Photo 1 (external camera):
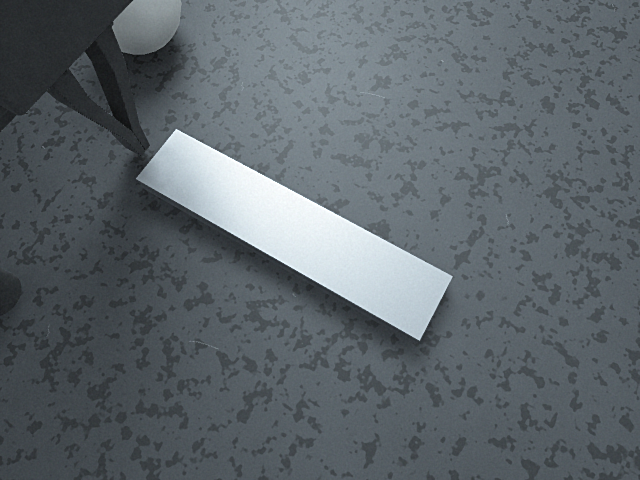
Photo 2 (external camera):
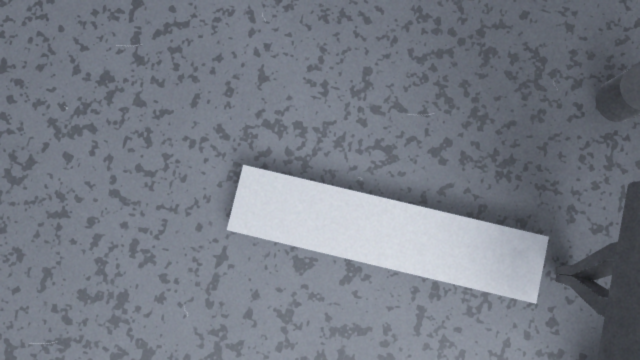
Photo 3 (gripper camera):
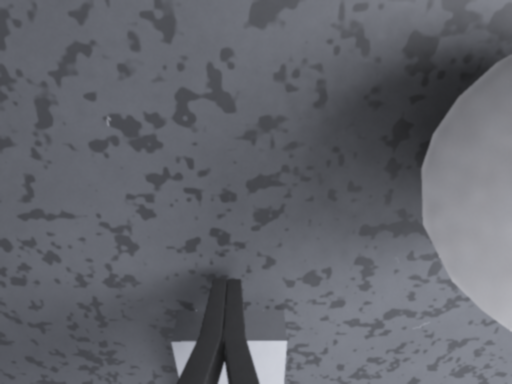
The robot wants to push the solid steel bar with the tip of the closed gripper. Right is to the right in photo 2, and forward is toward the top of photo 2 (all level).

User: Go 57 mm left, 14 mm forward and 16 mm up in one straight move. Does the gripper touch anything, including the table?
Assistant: Yes.
